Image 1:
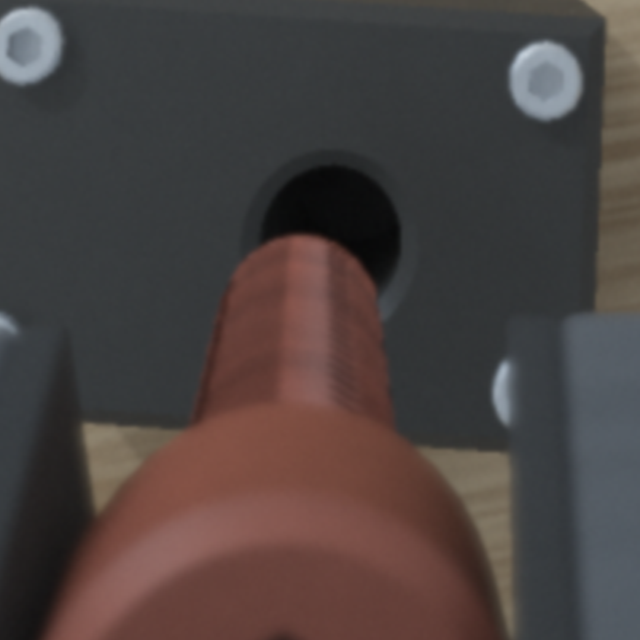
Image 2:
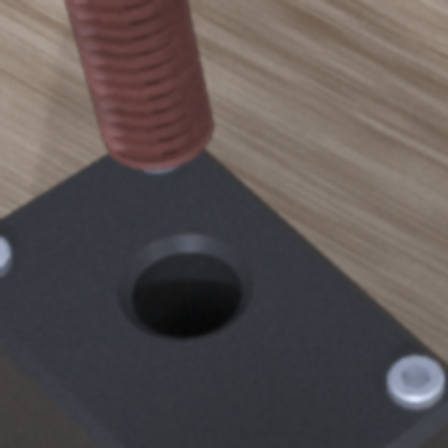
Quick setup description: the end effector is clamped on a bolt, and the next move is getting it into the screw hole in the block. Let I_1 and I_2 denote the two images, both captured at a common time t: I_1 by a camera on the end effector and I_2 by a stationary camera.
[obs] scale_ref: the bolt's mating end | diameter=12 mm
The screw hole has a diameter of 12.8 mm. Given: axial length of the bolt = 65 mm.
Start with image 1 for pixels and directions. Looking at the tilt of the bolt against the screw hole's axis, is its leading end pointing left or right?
left

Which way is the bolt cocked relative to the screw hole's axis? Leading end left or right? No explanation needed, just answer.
left

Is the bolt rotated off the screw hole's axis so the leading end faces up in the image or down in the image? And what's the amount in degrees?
up, 1°
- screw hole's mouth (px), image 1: (329, 244)
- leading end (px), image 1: (298, 320)
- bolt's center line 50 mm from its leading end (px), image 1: (280, 620)
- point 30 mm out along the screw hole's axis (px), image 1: (295, 330)
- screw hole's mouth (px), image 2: (185, 286)
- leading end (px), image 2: (159, 133)
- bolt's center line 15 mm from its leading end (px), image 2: (132, 22)
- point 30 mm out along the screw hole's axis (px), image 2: (150, 107)
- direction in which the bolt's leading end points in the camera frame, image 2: [-0.01, 0.60, 0.80]
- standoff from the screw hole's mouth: 2.60 cm
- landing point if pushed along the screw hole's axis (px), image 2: (188, 286)
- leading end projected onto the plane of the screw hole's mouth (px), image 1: (327, 248)
